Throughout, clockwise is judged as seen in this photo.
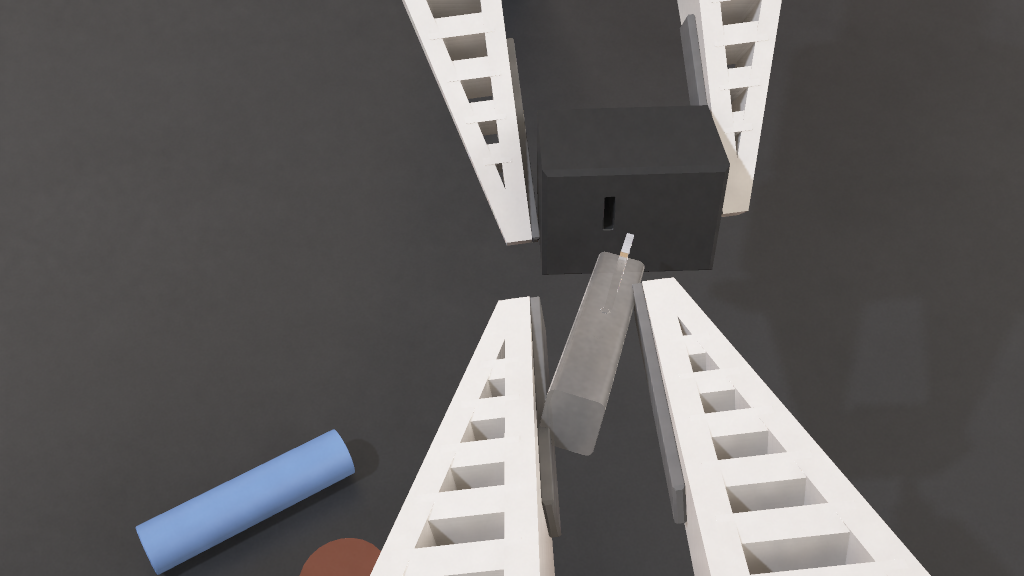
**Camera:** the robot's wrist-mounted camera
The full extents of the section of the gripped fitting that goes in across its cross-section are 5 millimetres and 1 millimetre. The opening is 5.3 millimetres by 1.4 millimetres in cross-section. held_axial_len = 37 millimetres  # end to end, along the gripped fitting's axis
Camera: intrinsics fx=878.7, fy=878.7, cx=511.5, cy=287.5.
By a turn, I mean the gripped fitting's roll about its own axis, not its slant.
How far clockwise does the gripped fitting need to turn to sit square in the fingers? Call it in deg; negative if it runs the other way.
-19
